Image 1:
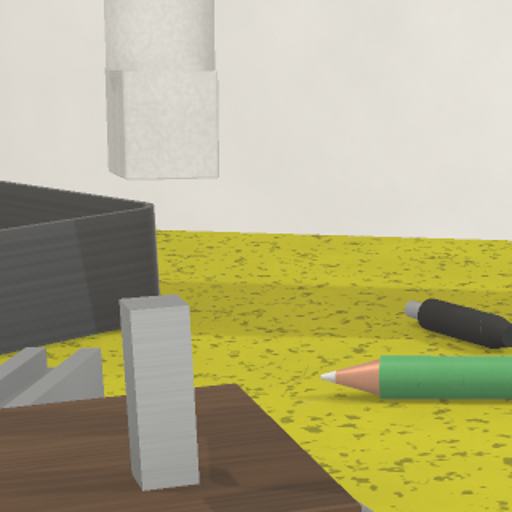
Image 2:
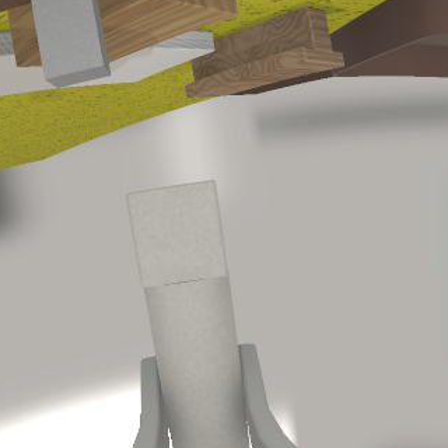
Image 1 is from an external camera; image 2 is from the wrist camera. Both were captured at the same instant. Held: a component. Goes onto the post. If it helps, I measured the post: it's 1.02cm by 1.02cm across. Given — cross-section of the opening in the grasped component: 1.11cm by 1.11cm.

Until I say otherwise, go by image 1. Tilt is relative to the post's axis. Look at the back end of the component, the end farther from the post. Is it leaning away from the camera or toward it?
Away
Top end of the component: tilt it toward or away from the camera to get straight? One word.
toward
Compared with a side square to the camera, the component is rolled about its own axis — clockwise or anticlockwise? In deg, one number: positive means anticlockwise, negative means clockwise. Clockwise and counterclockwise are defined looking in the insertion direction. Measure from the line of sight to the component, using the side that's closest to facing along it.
13
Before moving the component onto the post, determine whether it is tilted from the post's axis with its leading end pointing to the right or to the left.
left
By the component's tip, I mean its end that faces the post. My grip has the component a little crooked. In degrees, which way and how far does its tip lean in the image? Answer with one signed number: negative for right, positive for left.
2°
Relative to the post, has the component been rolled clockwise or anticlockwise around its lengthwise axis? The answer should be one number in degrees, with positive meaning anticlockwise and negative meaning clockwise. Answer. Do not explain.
1
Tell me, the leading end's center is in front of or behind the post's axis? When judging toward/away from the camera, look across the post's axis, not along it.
in front
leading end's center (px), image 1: (163, 174)
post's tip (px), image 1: (153, 302)
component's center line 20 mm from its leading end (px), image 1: (159, 45)
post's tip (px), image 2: (79, 77)
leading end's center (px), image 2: (171, 186)
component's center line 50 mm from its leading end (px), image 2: (210, 437)
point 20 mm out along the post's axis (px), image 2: (99, 182)
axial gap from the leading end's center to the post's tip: 23 mm
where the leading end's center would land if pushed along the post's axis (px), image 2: (149, 62)
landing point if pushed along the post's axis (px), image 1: (171, 316)
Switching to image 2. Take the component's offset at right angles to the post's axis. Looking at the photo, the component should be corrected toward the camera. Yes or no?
No
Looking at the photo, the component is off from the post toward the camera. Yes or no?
Yes
